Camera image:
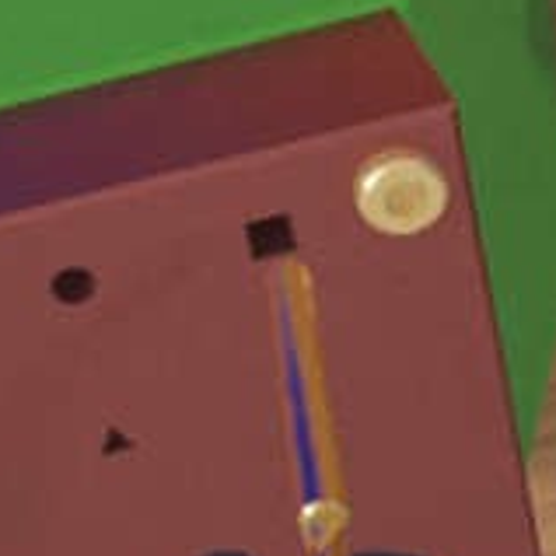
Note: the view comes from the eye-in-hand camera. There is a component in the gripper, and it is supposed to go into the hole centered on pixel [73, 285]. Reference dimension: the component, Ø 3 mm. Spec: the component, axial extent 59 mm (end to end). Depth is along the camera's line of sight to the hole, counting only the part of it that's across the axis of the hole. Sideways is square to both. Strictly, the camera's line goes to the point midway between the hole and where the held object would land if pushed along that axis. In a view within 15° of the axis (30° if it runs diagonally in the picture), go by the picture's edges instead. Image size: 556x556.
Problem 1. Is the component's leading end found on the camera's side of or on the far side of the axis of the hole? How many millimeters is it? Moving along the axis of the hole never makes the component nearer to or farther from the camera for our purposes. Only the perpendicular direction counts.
Camera's side, 4 mm

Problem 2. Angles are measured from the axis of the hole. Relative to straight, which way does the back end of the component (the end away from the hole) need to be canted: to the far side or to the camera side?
Far side

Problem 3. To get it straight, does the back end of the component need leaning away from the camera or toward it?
Away from the camera

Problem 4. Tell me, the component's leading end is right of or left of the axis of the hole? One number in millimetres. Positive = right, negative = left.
15

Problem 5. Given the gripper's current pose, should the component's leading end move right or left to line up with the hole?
Left

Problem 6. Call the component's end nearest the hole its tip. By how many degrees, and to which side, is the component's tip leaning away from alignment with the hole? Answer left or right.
9 degrees, right

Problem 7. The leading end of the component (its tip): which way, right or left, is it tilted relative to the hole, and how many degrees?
Right, 9°

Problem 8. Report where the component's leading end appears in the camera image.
(287, 276)

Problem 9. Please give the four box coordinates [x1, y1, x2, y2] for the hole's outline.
[51, 267, 95, 304]

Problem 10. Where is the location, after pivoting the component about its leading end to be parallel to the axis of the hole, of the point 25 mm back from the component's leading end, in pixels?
(396, 518)

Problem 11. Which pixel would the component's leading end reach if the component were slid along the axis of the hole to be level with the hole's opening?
(244, 180)
